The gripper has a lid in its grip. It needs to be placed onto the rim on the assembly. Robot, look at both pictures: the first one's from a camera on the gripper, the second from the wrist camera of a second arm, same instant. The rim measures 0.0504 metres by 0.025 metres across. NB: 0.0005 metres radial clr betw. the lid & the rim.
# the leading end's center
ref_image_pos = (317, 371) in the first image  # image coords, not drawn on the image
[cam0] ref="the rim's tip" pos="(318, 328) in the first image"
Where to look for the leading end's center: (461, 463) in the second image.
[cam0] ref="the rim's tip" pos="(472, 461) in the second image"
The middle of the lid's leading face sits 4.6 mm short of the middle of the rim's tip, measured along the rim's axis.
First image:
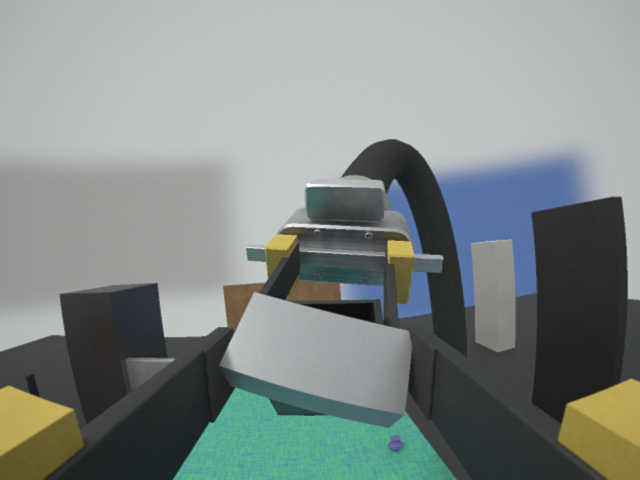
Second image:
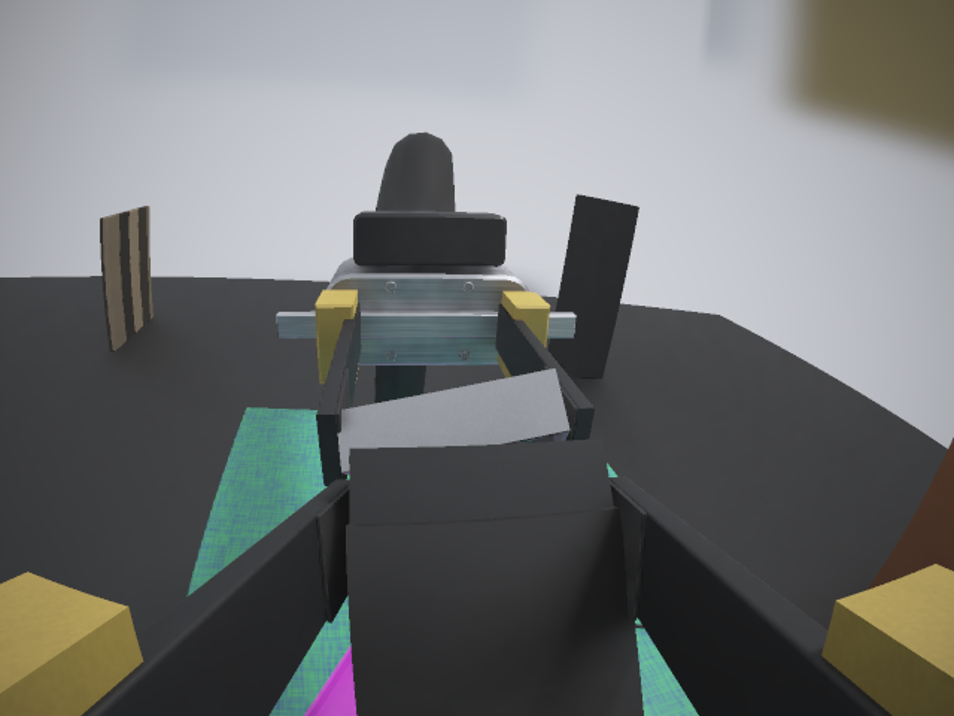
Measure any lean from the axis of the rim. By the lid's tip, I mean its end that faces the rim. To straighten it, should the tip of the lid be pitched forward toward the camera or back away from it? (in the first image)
The tip should be pitched back away from the camera.

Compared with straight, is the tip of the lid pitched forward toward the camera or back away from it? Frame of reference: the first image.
The tip is pitched forward toward the camera.

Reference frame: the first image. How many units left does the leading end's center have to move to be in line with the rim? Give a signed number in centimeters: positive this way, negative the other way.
-0.1

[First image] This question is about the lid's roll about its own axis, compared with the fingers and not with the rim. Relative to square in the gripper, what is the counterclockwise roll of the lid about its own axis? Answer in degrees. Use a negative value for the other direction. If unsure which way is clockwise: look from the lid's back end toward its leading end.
-14.5

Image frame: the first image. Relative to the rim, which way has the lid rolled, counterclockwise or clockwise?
Clockwise

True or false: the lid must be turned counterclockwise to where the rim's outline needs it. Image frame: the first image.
True

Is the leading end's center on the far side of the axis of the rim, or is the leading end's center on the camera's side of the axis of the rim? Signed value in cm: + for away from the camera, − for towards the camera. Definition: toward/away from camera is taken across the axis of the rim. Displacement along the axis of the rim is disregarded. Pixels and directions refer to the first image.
-1.9

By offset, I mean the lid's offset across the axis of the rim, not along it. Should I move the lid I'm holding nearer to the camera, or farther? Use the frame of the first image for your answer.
I should move it farther.
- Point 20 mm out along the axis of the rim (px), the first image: (317, 300)
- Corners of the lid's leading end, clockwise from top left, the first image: (256, 317), (399, 353), (389, 428), (226, 384)
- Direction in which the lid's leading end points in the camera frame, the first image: [-0.10, 0.73, 0.68]
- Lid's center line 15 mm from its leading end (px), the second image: (451, 408)
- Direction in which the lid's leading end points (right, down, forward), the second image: [0.17, 0.92, -0.36]
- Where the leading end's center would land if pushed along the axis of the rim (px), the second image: (462, 481)
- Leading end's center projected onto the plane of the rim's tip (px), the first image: (317, 375)

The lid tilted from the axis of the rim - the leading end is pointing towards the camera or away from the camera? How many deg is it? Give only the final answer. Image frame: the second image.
Away, 4.9 deg

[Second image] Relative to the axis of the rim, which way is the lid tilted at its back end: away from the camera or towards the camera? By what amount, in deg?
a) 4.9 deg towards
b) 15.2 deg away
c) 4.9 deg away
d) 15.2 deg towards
a
